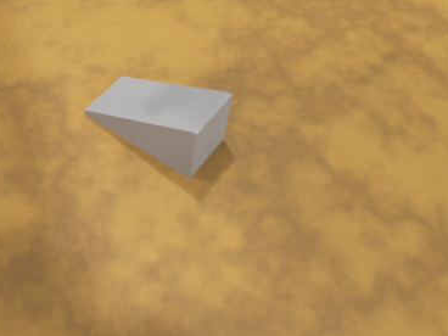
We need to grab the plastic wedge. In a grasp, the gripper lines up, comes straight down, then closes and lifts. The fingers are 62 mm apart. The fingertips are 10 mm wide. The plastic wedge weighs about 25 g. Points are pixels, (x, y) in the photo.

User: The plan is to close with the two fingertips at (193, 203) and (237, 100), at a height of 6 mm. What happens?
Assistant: It slips out as the fingers close.
